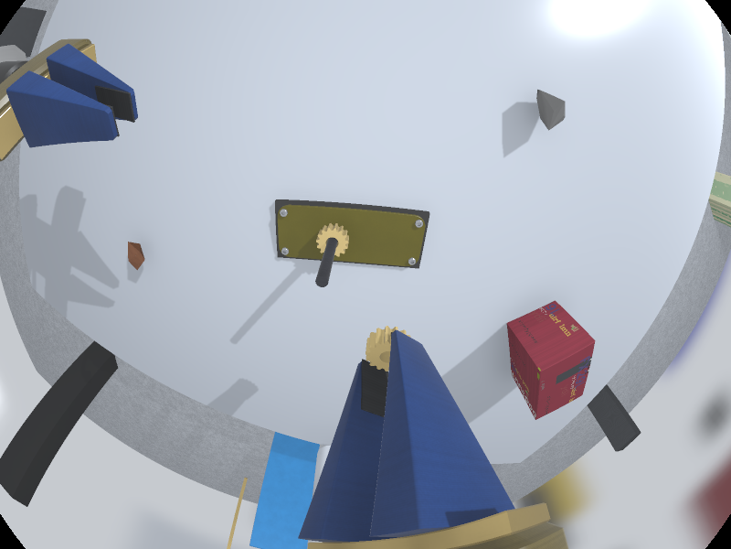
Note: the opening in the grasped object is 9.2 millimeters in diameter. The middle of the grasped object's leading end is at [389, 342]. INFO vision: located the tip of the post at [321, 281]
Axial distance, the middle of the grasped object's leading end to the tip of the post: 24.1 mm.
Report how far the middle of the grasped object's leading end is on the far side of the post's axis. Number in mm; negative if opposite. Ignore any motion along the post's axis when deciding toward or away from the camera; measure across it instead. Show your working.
Leading end at [389, 342], post at [321, 281]
Gap along the axis ≈ 24.1 mm
Pushed straight on, it lands at [386, 313]
Its miss has a component of 28.2 px farther from the camera
Scale that way ≈ 1.43 px/mm
Offset = 28.2 / 1.43 = 19.7 mm
So: 19.7

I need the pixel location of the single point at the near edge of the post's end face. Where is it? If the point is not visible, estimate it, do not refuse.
[321, 276]

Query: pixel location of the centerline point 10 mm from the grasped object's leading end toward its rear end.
[388, 356]

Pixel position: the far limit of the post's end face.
[321, 287]

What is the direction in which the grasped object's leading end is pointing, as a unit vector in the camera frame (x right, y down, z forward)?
[0.08, -0.53, 0.84]

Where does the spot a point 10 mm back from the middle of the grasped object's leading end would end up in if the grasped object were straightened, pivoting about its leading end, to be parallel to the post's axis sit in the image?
[390, 356]
